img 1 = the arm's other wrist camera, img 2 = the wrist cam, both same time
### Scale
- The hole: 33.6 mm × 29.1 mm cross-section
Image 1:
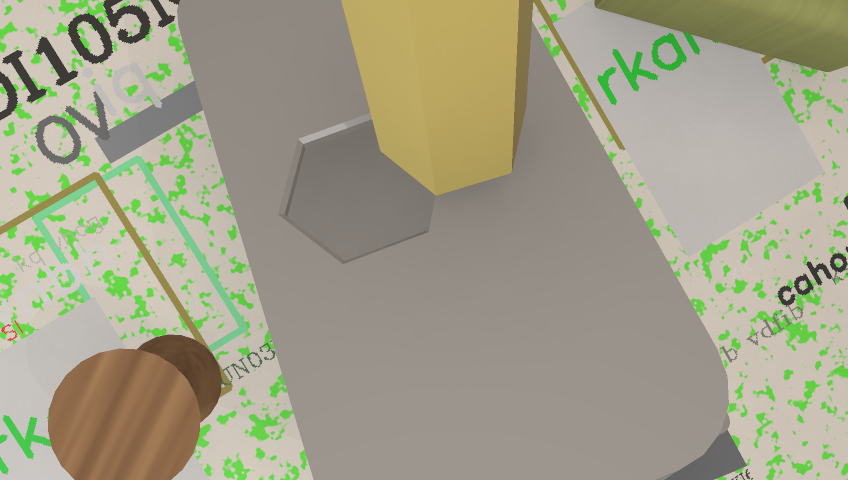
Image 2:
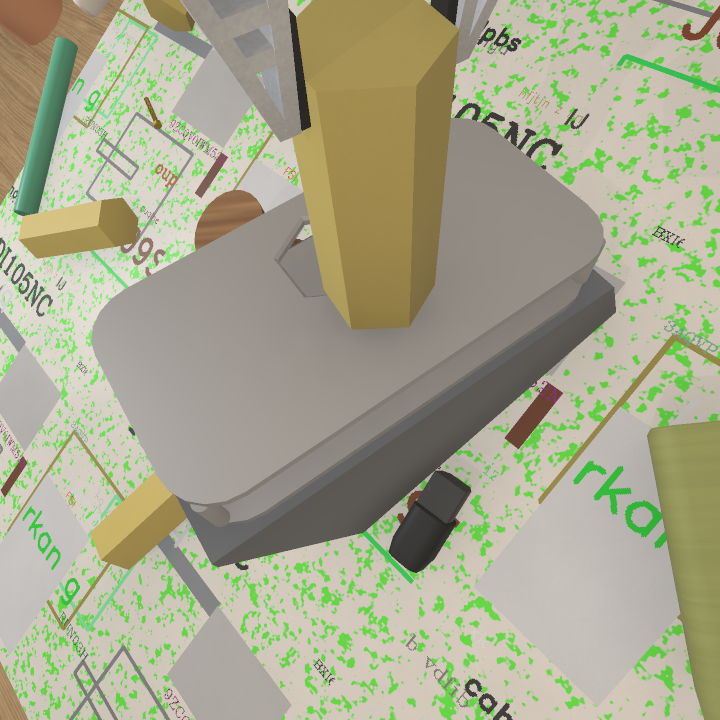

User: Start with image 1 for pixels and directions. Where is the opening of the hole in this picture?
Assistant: (361, 183)
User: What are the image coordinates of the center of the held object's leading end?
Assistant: (453, 129)
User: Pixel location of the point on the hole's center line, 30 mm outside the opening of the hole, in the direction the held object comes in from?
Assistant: (333, 98)
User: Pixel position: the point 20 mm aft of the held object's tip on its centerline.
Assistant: (448, 68)
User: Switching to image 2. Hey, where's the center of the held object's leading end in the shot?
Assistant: (379, 287)
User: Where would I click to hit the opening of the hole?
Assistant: (332, 252)
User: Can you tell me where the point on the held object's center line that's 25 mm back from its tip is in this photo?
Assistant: (375, 226)
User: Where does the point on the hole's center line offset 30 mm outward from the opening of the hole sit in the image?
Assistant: (319, 176)
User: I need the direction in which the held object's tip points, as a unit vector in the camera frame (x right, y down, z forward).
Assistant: [0.06, 0.47, 0.88]
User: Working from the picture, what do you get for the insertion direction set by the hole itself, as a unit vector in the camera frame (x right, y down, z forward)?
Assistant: [0.06, 0.47, 0.88]
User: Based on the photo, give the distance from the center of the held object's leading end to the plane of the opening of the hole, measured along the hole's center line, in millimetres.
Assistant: 4
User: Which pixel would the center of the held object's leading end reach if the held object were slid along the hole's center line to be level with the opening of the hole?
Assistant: (379, 295)
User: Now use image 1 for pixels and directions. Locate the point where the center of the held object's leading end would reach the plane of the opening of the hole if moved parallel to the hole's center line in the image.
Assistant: (454, 139)
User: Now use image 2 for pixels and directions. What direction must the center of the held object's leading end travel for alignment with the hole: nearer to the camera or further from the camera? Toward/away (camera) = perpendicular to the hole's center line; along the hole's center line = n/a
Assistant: Further
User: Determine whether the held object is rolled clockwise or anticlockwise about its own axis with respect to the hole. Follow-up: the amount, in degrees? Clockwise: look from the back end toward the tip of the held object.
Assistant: 4° clockwise
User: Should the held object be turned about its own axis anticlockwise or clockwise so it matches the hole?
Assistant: Anticlockwise
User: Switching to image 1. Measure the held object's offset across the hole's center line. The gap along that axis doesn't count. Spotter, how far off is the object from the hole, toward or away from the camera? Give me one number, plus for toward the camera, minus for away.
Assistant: -6 mm
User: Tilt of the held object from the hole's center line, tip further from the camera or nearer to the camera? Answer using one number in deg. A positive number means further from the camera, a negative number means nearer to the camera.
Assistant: 0
